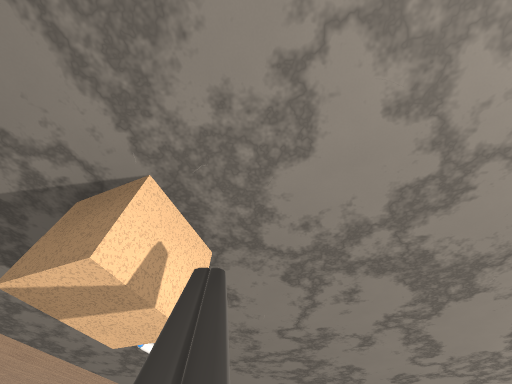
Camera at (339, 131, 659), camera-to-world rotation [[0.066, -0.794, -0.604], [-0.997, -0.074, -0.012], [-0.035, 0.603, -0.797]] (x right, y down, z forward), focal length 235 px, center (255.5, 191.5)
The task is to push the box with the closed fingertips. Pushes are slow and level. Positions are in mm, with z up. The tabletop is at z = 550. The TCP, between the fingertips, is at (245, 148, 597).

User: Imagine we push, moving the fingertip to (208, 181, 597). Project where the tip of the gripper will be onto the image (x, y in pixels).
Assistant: (152, 307)

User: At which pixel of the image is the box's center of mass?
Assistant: (130, 264)

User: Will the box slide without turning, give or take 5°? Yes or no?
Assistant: No

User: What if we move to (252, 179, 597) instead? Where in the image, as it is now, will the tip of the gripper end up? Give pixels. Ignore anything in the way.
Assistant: (137, 258)

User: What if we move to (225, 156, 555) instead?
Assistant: (211, 233)
